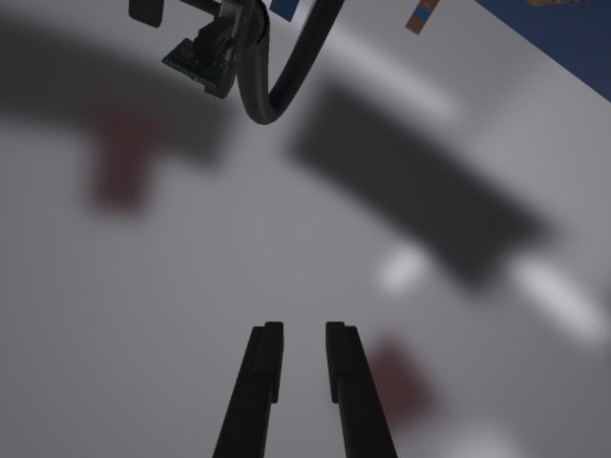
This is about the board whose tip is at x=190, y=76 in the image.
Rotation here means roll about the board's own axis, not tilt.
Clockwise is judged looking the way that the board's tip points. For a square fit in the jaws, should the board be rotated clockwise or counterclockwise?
Clockwise
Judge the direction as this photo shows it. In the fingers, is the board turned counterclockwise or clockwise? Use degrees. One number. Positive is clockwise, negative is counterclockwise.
7
